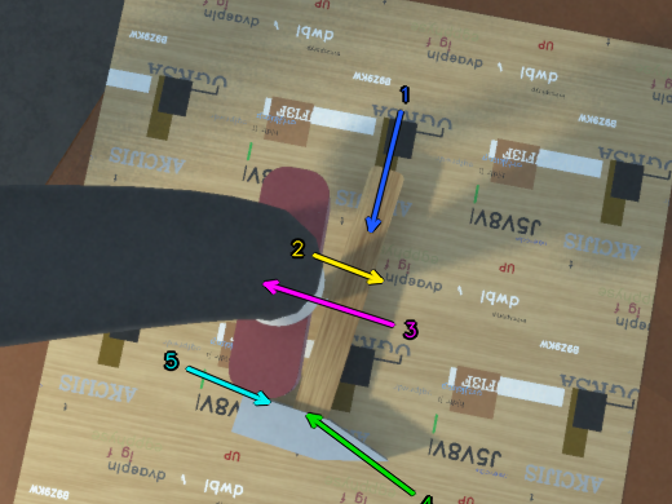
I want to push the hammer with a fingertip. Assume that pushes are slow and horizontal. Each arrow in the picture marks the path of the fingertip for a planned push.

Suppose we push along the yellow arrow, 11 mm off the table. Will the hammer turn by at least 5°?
Yes
